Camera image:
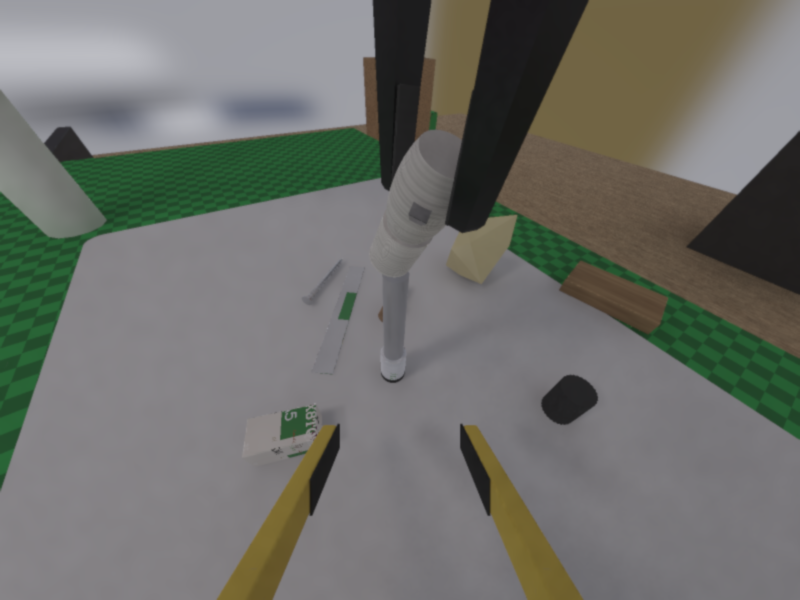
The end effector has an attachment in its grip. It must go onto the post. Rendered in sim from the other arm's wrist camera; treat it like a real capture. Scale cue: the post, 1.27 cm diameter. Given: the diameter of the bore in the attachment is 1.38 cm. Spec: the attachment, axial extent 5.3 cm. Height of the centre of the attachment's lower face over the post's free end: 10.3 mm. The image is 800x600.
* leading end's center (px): [391, 257]
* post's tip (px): [395, 273]
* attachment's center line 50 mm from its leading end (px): [443, 163]
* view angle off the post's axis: 50 degrees
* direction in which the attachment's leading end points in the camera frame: [-0.31, 0.35, 0.88]
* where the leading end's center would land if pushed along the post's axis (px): [390, 275]

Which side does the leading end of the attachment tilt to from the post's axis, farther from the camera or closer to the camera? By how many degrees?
farther, 22 degrees

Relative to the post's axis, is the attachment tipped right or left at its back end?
right

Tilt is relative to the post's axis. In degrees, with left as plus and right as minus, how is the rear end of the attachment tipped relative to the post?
-16°
